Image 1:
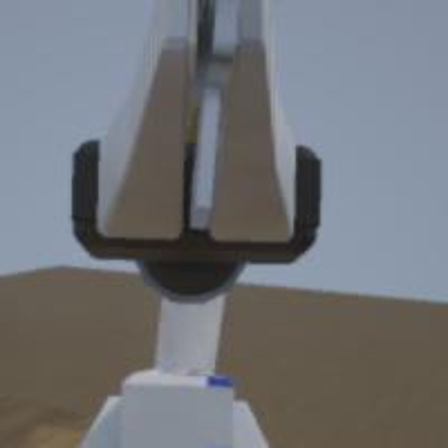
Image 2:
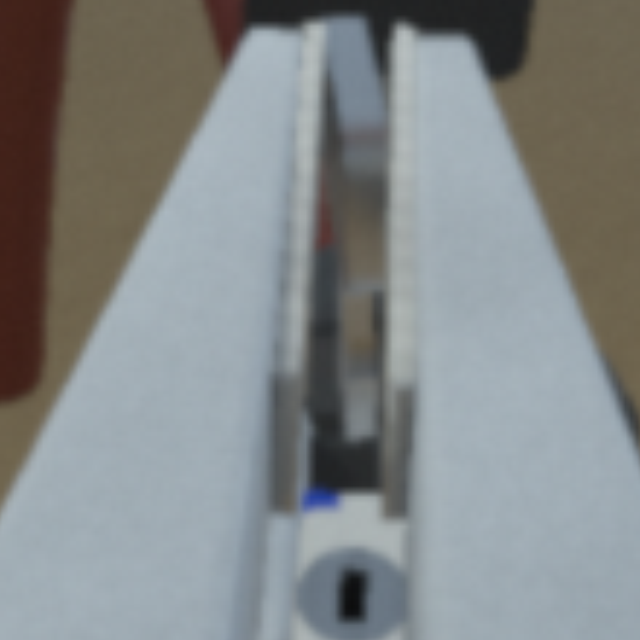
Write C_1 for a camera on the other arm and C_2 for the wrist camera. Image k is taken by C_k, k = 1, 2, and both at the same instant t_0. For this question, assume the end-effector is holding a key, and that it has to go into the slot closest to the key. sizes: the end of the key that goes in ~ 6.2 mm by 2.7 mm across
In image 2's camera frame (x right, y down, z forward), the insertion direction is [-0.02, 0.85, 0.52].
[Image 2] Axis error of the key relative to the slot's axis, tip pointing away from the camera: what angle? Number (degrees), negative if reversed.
0

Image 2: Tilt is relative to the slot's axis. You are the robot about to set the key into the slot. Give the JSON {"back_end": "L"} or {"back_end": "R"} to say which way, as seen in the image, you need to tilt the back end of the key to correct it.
{"back_end": "R"}

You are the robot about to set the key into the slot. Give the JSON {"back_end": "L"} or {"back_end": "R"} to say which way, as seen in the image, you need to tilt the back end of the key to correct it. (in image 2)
{"back_end": "R"}

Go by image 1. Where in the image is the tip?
(198, 227)

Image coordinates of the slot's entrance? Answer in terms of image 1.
(193, 374)

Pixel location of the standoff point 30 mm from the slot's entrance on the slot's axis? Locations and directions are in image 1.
(199, 206)

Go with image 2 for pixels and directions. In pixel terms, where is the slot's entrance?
(353, 595)

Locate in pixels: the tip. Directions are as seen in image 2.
(359, 430)

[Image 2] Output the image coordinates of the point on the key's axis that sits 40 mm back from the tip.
(351, 96)

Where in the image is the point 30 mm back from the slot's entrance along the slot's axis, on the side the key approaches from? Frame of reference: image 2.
(360, 394)

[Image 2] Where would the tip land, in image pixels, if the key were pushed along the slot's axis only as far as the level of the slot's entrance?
(352, 606)

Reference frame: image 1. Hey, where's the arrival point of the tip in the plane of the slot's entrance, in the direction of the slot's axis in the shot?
(193, 374)

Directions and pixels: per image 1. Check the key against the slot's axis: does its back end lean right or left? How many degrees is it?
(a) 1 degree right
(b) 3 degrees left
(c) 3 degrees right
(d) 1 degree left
c

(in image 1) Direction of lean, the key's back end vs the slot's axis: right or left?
right
